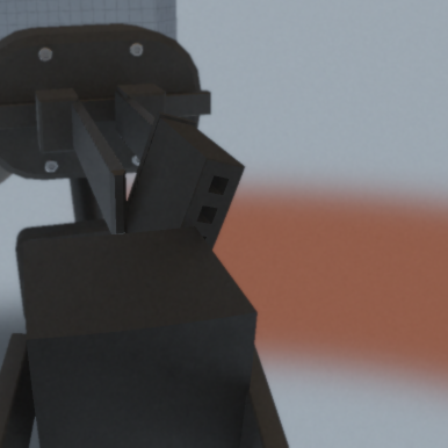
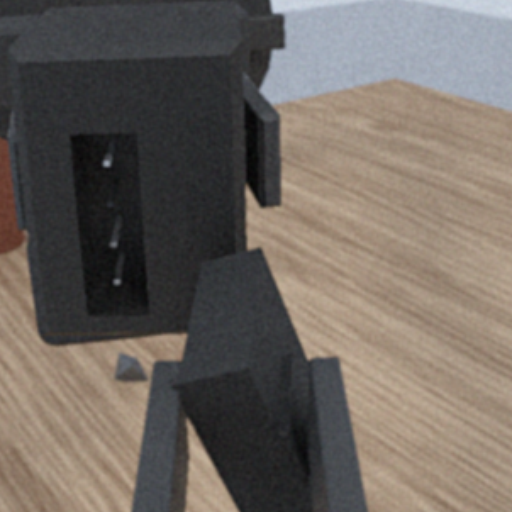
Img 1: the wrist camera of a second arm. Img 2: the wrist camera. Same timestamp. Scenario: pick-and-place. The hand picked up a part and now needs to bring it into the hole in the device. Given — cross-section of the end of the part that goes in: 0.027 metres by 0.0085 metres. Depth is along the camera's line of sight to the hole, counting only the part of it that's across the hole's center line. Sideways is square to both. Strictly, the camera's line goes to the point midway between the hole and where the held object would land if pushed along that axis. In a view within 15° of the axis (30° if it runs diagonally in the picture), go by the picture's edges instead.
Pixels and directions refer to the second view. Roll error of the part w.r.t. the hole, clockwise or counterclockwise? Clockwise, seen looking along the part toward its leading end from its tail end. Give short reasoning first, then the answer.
Across its leading end, its midline runs from (236, 337) to (293, 322)
Matched to the hole, that would run from (234, 329) to (294, 330)
So it's rolled about 19° counterclockwise
=> Counterclockwise
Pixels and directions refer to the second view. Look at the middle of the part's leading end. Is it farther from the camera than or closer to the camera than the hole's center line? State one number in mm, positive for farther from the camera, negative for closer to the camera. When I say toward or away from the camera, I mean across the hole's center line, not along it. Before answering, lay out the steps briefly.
Leading end at (264, 330), hole at (110, 229)
Gap along the axis ≈ 1.2 mm
Pushed straight in, it lands at (264, 325)
Its miss has a component of 89.2 px farther from the camera
Scale that way ≈ 6.3 px/mm
Offset = 89.2 / 6.3 = 14.2 mm
=> 14.2
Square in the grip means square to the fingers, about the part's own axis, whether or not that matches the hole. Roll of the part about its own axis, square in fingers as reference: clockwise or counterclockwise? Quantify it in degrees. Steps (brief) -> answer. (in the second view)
Across its leading end, its midline runs from (236, 337) to (293, 322)
Square in the fingers, that would run from (234, 329) to (294, 330)
So it's rolled about 19° counterclockwise
=> Counterclockwise, 19°
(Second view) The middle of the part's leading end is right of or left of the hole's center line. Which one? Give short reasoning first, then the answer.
Leading end at (264, 330), hole at (110, 229)
Gap along the axis ≈ 1.2 mm
Pushed straight in, it lands at (264, 325)
Its miss has a component of 158.6 px right
Scale that way ≈ 7.22 px/mm
Offset = 158.6 / 7.22 = 22.0 mm
=> Right
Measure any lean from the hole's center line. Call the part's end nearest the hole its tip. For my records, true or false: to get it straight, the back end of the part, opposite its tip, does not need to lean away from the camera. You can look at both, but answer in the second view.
True
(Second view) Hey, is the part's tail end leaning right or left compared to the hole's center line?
Left
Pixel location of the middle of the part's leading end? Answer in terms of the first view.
(201, 229)
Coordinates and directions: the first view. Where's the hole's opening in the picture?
(95, 318)
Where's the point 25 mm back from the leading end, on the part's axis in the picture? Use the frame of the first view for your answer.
(157, 178)
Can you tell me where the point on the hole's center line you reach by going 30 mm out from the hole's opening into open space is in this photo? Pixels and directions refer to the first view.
(79, 251)
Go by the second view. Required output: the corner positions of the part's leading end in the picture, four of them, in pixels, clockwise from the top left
(202, 261), (261, 245), (321, 391), (267, 404)
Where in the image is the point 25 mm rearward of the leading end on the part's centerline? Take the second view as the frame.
(254, 453)
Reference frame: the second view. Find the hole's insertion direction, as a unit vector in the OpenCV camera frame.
[-0.01, -0.24, 0.97]
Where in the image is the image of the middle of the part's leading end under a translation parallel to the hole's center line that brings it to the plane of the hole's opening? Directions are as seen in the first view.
(203, 231)
